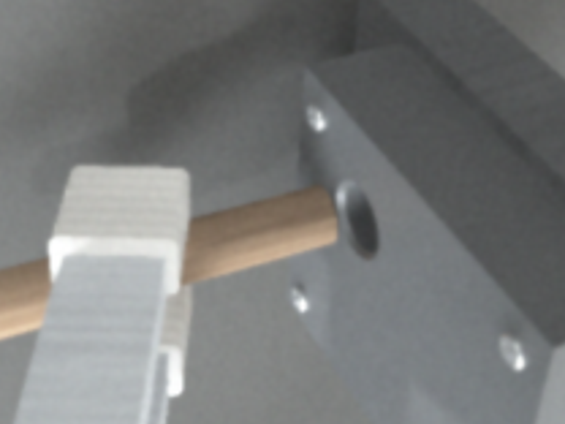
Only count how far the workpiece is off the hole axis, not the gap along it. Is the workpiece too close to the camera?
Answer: No.
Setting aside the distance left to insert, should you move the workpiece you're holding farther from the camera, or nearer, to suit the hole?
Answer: Nearer
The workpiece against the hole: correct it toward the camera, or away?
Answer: toward the camera
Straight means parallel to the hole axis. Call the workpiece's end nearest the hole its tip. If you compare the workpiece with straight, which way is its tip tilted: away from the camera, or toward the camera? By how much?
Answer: Toward the camera, 4 degrees
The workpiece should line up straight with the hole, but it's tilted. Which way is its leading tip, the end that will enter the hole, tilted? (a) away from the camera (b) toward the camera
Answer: b
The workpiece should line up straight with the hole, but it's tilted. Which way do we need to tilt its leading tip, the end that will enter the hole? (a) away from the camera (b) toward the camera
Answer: a
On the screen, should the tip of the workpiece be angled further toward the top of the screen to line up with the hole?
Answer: Yes
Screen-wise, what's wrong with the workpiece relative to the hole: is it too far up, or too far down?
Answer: It's too far up on the screen.
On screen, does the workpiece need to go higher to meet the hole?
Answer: No
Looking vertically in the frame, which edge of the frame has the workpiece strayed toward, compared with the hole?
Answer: The top edge
